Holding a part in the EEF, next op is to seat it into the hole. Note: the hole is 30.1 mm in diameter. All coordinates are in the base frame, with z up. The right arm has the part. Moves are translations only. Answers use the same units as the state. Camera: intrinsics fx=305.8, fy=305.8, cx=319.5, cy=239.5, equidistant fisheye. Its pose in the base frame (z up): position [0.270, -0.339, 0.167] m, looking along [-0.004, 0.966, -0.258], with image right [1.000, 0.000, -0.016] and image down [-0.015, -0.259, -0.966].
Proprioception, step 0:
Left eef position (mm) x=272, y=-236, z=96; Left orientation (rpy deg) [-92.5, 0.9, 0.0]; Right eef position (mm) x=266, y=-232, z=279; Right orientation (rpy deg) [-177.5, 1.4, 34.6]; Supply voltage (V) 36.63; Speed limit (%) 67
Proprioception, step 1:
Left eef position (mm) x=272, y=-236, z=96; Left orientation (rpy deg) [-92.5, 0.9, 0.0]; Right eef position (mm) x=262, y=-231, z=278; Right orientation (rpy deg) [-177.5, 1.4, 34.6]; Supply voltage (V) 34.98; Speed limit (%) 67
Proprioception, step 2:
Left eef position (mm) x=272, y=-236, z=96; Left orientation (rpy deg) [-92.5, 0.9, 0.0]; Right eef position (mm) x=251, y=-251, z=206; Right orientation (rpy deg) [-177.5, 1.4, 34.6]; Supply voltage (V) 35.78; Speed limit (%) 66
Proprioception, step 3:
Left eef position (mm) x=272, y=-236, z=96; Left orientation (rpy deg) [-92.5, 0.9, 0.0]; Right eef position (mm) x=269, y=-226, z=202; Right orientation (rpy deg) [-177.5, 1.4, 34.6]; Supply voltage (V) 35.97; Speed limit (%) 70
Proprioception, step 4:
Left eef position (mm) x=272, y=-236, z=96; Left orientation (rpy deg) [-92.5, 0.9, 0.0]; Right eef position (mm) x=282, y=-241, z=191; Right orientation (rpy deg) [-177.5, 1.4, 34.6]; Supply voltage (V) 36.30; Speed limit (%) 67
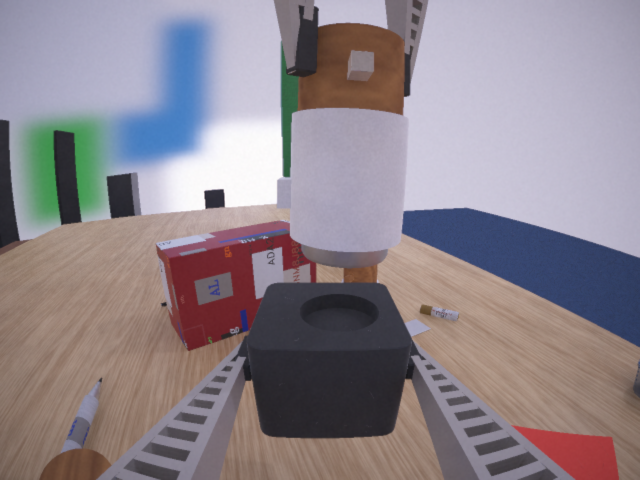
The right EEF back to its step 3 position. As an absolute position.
x=269, y=-226, z=202
